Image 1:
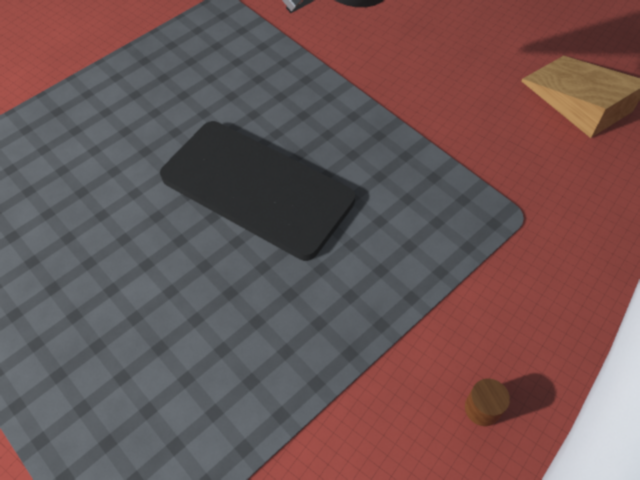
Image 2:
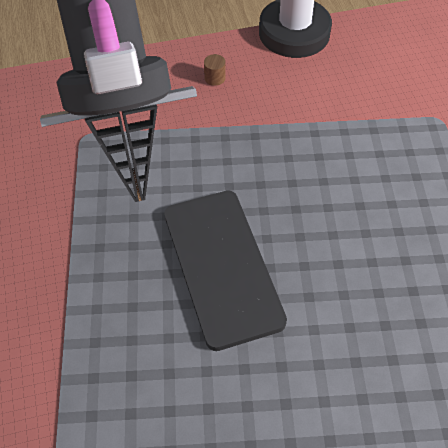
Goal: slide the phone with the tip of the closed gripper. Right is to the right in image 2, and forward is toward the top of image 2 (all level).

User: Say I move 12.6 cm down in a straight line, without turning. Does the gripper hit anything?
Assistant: No.
